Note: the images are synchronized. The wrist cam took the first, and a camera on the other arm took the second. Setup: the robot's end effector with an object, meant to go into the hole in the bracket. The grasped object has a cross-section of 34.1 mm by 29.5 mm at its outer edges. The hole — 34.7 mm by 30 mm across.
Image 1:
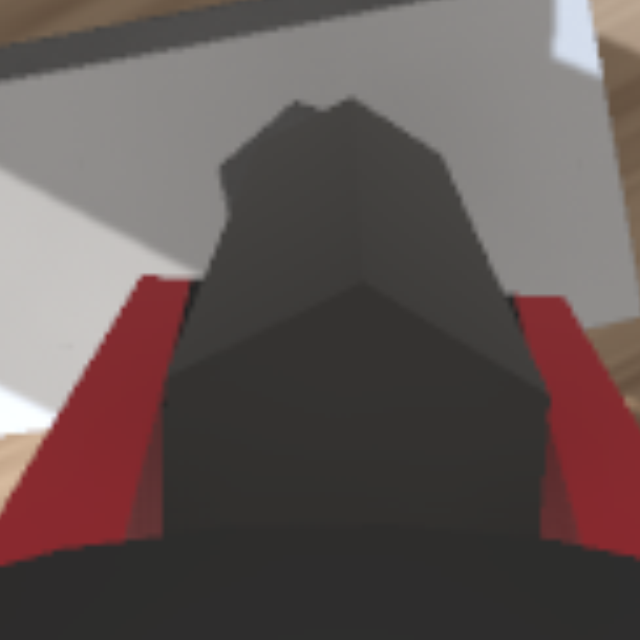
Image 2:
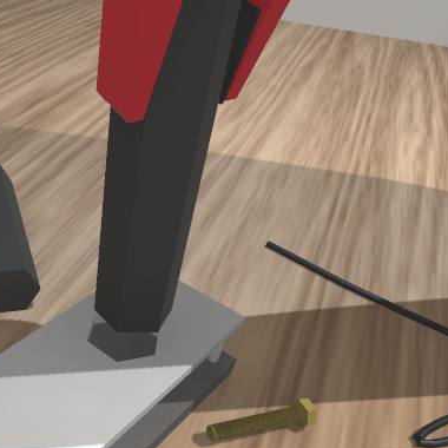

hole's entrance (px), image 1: [315, 201]
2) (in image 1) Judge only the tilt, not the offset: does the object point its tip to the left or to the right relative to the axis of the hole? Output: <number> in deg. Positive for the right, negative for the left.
0.4
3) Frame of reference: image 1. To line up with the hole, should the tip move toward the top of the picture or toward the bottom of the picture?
down
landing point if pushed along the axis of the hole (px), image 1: [345, 188]
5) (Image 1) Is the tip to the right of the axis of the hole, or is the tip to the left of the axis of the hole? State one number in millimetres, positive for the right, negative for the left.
5
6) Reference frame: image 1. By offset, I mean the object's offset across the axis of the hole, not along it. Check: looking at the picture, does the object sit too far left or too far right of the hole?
Too far right
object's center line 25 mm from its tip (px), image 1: [347, 234]
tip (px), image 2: [133, 309]
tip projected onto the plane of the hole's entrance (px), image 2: [129, 327]
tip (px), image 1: [346, 202]
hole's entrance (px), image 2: [123, 334]
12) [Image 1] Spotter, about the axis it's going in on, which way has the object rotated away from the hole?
Clockwise
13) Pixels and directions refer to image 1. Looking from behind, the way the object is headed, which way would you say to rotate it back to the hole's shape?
Counterclockwise.
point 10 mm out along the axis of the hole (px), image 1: [314, 214]
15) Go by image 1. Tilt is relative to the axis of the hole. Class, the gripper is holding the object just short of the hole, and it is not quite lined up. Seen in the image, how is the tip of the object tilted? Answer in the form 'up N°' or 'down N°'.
down 2.1°
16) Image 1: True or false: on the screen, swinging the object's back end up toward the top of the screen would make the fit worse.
True
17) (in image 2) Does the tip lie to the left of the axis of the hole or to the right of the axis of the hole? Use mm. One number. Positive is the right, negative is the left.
2
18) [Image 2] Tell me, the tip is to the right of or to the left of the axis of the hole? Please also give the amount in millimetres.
right, 2 mm
